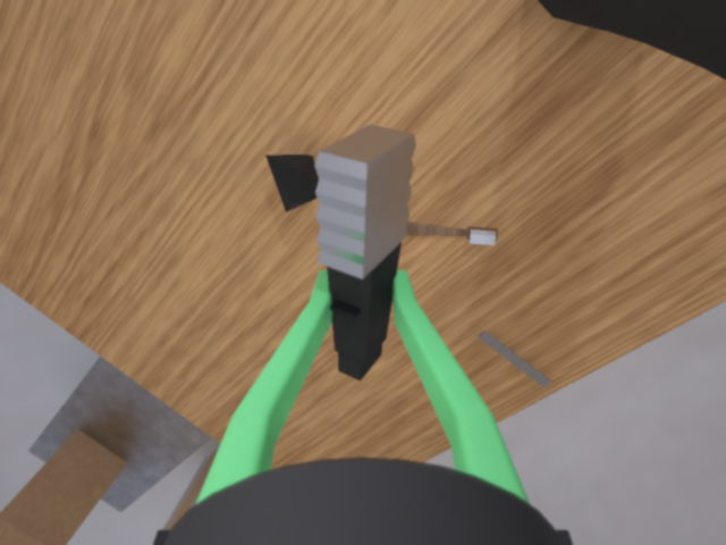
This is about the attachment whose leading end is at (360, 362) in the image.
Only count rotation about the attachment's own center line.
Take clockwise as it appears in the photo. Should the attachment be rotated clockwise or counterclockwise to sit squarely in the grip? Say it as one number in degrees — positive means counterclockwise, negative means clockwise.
+30

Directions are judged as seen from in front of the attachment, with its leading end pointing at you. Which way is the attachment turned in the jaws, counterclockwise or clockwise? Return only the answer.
counterclockwise

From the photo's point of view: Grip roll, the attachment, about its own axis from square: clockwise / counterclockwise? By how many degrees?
clockwise, 30°

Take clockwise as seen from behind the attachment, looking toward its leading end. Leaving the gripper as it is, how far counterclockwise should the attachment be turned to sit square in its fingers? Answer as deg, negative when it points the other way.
+30

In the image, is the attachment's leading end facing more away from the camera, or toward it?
away
